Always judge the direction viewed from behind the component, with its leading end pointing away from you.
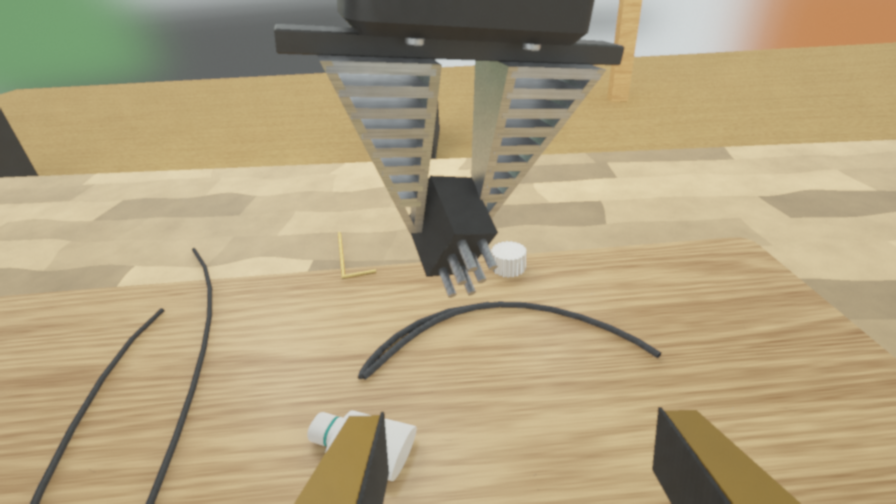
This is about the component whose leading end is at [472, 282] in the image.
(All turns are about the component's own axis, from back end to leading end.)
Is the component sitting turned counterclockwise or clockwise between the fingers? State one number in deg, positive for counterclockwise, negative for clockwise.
13
